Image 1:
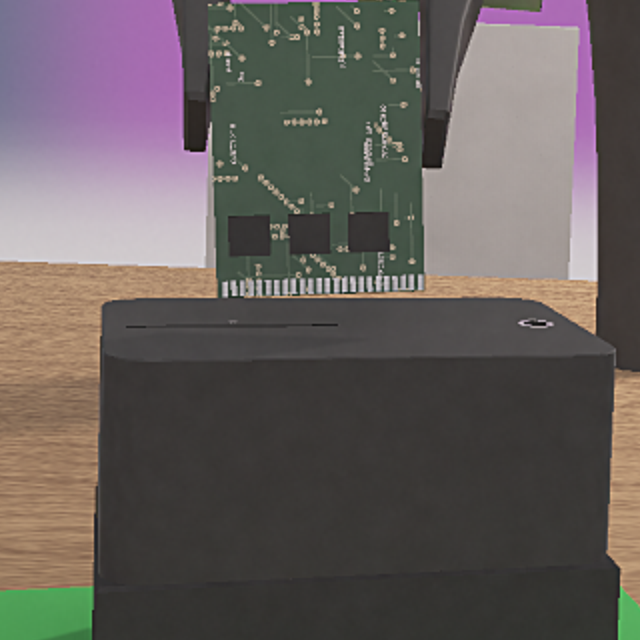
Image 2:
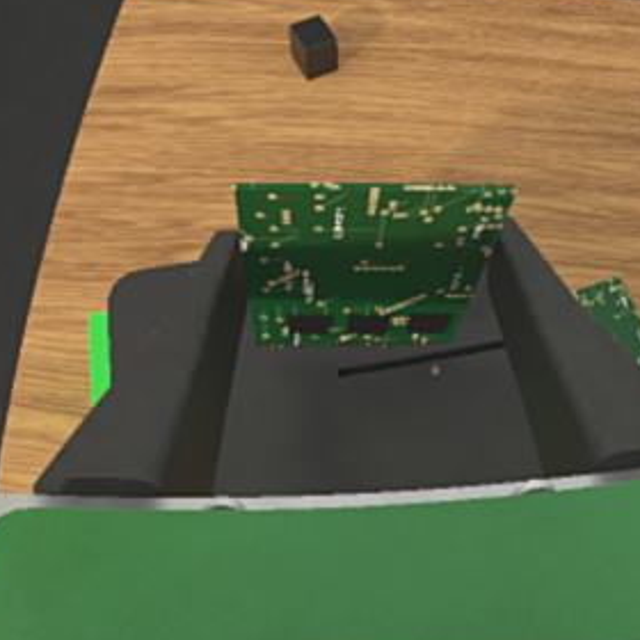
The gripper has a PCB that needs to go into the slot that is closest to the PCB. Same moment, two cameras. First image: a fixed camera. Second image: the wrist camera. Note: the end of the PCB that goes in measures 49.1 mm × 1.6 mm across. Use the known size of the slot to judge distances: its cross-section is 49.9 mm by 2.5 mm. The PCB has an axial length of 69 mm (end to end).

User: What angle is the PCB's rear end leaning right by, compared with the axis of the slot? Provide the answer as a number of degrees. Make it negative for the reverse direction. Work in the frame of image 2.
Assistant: 3
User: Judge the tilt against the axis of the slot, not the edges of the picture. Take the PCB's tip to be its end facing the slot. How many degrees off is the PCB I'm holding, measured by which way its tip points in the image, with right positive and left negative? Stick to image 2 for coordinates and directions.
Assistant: -3°
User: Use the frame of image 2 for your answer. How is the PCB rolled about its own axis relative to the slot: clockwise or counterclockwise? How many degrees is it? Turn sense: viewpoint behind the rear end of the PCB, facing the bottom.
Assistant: 8° clockwise
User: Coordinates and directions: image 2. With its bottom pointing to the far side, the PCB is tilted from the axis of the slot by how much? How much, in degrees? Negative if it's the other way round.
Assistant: -1
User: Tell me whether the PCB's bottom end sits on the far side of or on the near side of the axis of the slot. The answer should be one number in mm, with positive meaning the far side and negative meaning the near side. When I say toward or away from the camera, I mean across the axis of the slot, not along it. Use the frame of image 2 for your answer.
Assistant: -3
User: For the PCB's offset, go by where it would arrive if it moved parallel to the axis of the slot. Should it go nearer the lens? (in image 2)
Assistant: No
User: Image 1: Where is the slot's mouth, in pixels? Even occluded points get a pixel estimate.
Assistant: (234, 325)
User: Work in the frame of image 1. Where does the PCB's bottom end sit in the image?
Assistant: (321, 294)
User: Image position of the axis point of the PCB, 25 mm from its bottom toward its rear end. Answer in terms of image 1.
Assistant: (319, 190)
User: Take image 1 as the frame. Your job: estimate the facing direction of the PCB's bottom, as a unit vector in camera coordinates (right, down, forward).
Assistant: [0.02, 1.00, 0.09]
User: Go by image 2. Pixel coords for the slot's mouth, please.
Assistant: (432, 357)
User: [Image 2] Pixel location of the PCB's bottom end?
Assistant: (353, 343)
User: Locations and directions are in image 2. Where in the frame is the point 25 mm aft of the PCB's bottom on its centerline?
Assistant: (360, 300)
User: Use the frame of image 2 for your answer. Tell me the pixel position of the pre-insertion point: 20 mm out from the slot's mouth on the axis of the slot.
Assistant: (440, 326)
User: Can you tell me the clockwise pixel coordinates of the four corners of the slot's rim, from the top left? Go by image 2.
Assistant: (337, 368), (520, 336), (523, 344), (338, 377)
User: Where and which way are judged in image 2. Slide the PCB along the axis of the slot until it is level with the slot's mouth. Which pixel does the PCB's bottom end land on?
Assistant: (353, 355)
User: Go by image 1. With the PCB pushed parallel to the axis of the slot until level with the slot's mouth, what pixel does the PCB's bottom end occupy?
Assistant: (320, 328)
